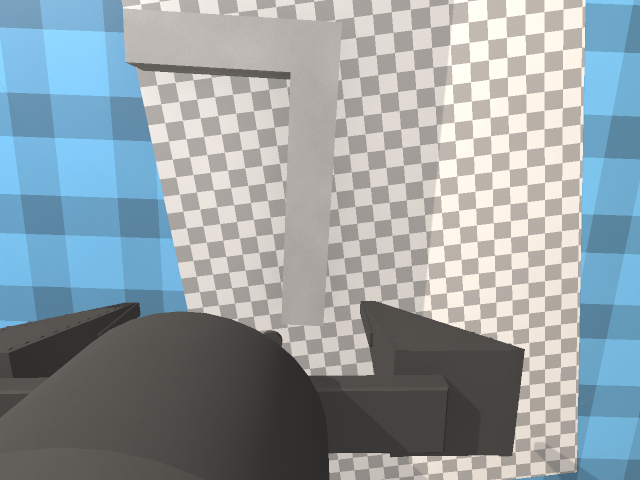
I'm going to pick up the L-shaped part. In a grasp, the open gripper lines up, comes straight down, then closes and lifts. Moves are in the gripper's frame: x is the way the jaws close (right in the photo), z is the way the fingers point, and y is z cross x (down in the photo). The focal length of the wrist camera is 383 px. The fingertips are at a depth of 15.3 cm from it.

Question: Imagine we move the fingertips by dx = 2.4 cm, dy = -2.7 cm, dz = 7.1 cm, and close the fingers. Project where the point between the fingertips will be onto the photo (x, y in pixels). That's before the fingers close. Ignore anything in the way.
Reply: [312, 214]

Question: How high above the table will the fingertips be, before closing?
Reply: 0.7 cm

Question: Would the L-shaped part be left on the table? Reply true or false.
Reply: false

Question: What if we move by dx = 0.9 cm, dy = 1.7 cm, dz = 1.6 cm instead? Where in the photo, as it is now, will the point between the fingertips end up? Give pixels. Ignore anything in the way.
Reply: [279, 330]

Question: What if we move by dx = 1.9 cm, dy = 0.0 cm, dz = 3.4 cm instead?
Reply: [300, 280]

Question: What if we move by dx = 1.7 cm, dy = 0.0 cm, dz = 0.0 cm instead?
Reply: [292, 307]
